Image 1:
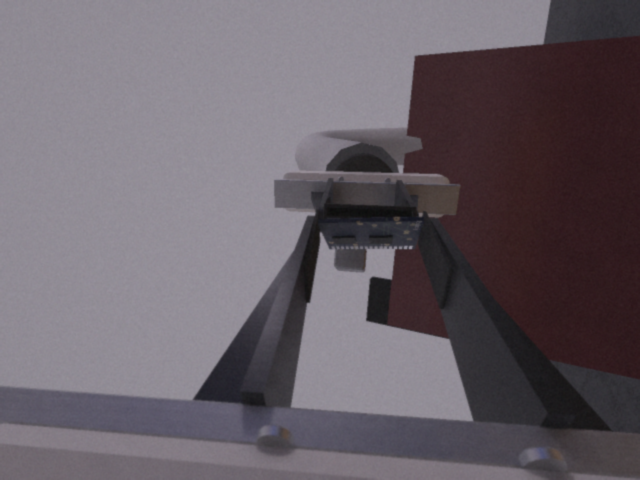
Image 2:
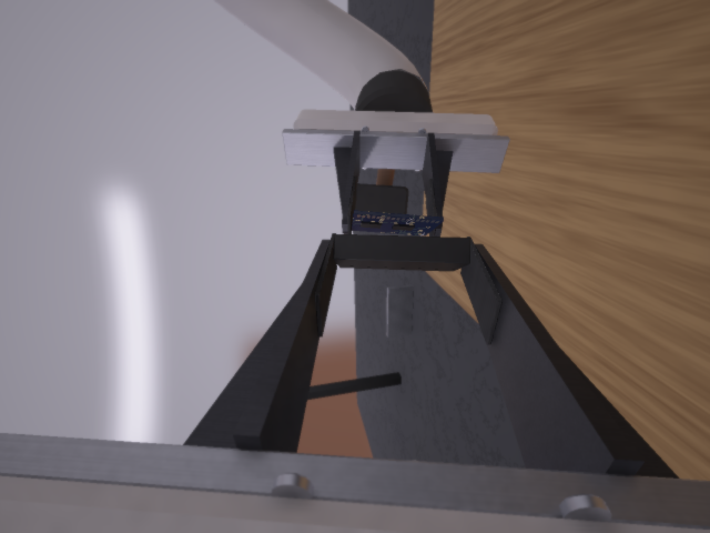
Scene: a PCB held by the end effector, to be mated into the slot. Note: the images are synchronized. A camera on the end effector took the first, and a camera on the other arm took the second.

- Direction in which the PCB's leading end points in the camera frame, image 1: [0.18, 0.34, 0.92]
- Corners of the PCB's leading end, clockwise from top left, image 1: [329, 246], [414, 245], [414, 249], [329, 249]

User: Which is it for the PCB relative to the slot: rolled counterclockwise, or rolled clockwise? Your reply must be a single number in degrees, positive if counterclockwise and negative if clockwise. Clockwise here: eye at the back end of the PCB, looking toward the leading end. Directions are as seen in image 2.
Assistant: 1

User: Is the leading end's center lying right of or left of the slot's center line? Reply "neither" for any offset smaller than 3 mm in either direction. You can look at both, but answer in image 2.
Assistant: neither
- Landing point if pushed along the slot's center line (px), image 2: [399, 213]
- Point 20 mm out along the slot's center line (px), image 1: [373, 191]

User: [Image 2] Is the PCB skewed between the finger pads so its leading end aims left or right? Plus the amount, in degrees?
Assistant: Right, 6 degrees
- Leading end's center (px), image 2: [399, 215]
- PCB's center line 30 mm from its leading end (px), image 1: [368, 219]

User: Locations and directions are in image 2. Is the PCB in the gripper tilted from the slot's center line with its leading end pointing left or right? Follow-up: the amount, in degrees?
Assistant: Right, 6 degrees
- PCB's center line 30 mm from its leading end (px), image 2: [388, 231]
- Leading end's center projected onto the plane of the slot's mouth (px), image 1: [370, 250]
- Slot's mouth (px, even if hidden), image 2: [396, 259]

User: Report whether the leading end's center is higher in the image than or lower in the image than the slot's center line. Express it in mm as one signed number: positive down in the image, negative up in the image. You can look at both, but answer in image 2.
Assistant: -18

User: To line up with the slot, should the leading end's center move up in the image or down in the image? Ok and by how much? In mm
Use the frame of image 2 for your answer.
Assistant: Down, 18 mm
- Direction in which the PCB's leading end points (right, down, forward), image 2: [0.04, -0.12, -0.99]
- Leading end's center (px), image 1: [371, 247]
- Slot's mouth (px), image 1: [369, 212]
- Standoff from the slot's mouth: 3 mm
